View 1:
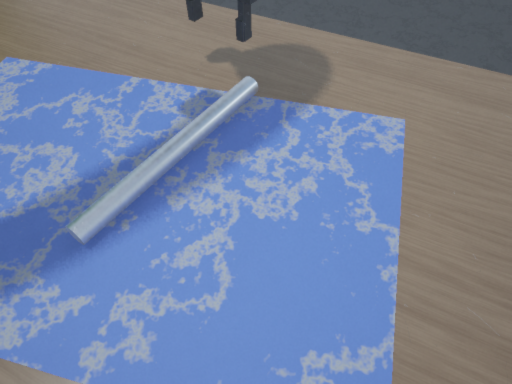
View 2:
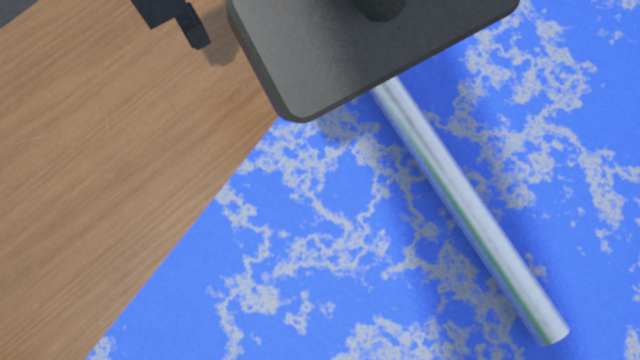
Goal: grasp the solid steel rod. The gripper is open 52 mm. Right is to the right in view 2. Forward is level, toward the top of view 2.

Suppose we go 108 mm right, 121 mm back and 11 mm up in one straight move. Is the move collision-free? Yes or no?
Yes
